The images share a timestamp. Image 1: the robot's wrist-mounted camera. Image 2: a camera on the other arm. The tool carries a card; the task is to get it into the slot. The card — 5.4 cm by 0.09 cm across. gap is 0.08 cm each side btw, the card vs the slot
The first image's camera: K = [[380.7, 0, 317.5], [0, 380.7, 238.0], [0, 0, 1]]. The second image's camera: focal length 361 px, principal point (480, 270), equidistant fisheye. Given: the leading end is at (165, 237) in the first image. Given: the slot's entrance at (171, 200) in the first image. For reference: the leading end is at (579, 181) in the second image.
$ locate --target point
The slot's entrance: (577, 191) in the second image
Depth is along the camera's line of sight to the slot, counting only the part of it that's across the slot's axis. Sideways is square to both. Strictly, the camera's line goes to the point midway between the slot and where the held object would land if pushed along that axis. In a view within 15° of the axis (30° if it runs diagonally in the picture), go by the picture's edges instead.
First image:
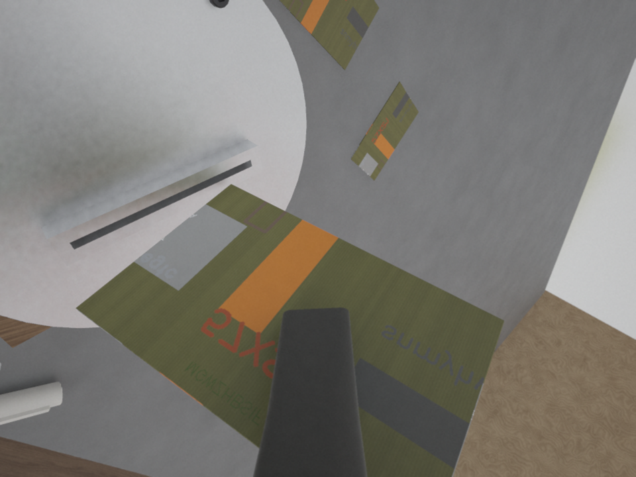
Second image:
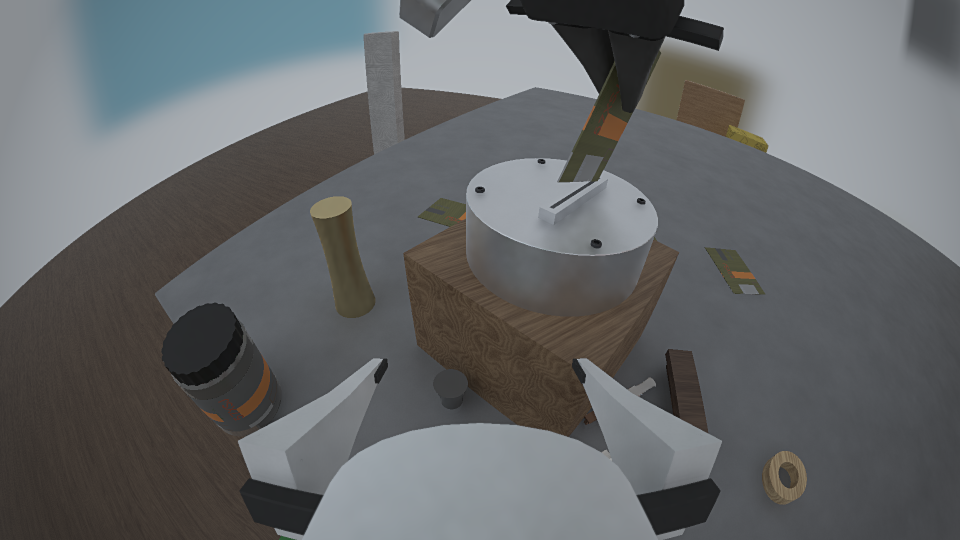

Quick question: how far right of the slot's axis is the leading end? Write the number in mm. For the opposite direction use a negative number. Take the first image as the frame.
-8.3
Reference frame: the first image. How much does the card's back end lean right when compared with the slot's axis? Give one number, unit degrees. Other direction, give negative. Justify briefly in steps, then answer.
Leading end at (165, 237)
50 mm back along its center line: (320, 330)
If it were straight, that would be at (269, 358)
The difference has a component of 57.1 px right
At about 4.82 px/mm, that's 57.1 / 4.82 = 11.8 mm
Its back end leans asin(11.8 / 50) = 14° that way, so its leading end points left
Answer: 14
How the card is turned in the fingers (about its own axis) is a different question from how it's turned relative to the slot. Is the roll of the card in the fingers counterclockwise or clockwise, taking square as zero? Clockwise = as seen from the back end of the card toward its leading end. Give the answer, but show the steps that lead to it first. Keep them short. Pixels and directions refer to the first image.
Across its leading end, its midline runs from (81, 304) to (227, 187)
Square in the fingers, that would run from (80, 302) to (228, 188)
So it's rolled about 2° counterclockwise
Answer: counterclockwise
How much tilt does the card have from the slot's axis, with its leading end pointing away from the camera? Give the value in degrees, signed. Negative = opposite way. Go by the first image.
-15
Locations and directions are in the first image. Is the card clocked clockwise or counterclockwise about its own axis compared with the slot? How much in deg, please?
0°
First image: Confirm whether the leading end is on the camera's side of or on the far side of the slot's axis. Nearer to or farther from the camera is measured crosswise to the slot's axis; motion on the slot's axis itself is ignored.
far side
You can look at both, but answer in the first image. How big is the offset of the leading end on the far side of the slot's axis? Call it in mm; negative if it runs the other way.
1.4
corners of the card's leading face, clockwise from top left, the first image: (80, 303), (227, 185), (228, 188), (81, 305)
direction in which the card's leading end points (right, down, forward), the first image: [-0.85, -0.43, 0.31]
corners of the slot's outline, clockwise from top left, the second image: (549, 207), (597, 177), (600, 178), (553, 208)
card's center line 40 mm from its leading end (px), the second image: (613, 114)
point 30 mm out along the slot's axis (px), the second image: (586, 140)
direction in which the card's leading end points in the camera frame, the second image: [-0.35, 0.78, 0.52]
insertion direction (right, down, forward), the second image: [-0.02, 0.77, 0.64]
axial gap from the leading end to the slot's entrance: 9.8 mm
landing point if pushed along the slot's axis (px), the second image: (576, 197)
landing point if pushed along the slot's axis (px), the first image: (151, 221)
